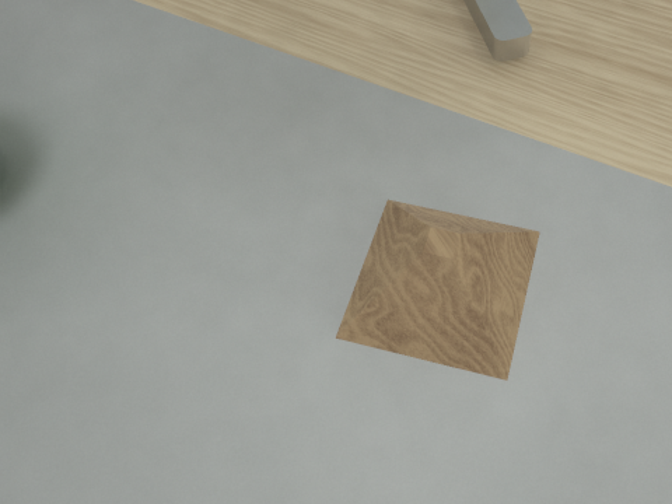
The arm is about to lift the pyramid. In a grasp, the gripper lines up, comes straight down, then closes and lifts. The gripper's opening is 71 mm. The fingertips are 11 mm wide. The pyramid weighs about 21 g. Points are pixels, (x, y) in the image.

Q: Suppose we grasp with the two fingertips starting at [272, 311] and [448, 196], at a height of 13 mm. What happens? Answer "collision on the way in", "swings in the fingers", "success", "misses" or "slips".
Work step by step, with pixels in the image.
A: Way in: clear.
The fingers overlap it by 6 mm from their tips.
They meet a corner or a slope.
That's too steep for friction to hold.
Answer: slips
